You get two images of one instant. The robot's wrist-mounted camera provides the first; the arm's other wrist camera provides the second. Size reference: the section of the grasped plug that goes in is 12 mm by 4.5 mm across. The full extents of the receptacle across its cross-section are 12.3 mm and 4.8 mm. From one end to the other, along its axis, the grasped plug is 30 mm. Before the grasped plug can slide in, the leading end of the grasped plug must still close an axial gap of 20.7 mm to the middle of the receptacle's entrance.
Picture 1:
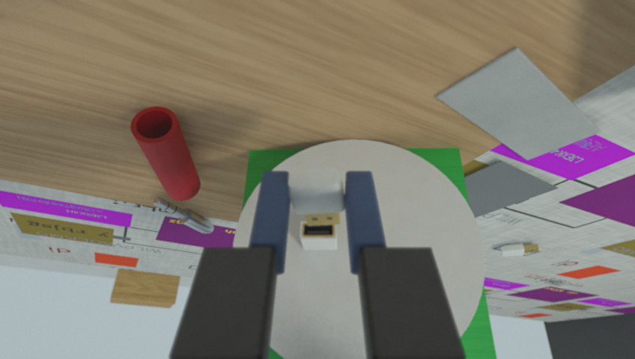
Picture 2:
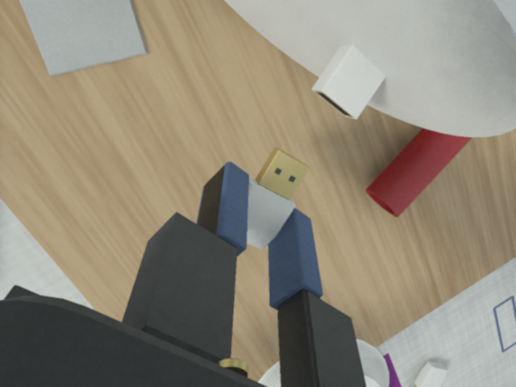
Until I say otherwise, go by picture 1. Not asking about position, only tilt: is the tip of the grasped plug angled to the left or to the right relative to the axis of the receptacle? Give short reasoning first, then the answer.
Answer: Tip at [324, 219]
30 mm back along its center line: [312, 177]
If it were straight, that would be at [319, 182]
The difference has a component of 6.3 px to the left
At about 3.32 px/mm, that's 6.3 / 3.32 = 1.9 mm
Its rear end leans asin(1.9 / 30) = 4° that way, so its tip points to the right
=> right

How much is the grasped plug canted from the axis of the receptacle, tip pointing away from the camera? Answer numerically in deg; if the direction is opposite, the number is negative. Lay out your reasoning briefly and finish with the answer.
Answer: Tip at [324, 219]
30 mm back along its center line: [312, 177]
If it were straight, that would be at [319, 182]
The difference has a component of 6.6 px further from the camera
At about 2.93 px/mm, that's 6.6 / 2.93 = 2.3 mm
Its rear end leans asin(2.3 / 30) = 4° that way, so its tip points nearer to the camera
=> -4

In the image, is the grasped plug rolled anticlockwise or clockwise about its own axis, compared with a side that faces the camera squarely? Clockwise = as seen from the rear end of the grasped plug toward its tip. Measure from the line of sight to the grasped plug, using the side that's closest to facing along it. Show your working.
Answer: Across its tip, its midline runs from [308, 220] to [340, 219]
Square to the camera, that would run from [308, 224] to [339, 215]
So it's rolled about 13° clockwise
=> clockwise

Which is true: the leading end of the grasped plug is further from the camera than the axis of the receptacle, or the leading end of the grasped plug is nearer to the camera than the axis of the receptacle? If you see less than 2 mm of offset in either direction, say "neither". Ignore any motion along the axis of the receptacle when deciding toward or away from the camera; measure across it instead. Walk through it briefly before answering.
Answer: Picture 1: tip at [324, 219], receptacle at [318, 230]
Picture 2: tip at [292, 157], receptacle at [334, 104]
Let g be the gap along the axis, d the offset away from picture 1's camera, and s the offset to the right in picture 1
s ≈ 2.8 mm
In picture 1 it looks 3.3 mm out along the axis: 0.35 g + 0.94 d - 0.02 s = 3.3
In picture 2 it looks 19.4 mm out along the axis: 0.98 g + 0.18 d - 0.06 s = 19.4
Solving: g = 20.7 mm, d = -4.1 mm
=> nearer
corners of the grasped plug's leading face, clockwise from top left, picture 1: [308, 215], [340, 213], [340, 224], [307, 226]
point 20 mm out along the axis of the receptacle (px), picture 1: [315, 211]
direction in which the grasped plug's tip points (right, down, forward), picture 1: [0.13, 0.52, 0.84]
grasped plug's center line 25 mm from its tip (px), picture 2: [250, 224]
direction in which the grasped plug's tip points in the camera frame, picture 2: [0.51, -0.84, -0.19]
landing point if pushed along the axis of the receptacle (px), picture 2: [331, 99]
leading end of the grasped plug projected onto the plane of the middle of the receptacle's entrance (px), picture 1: [326, 238]

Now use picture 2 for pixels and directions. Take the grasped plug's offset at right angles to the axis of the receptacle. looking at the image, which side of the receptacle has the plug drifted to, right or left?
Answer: left
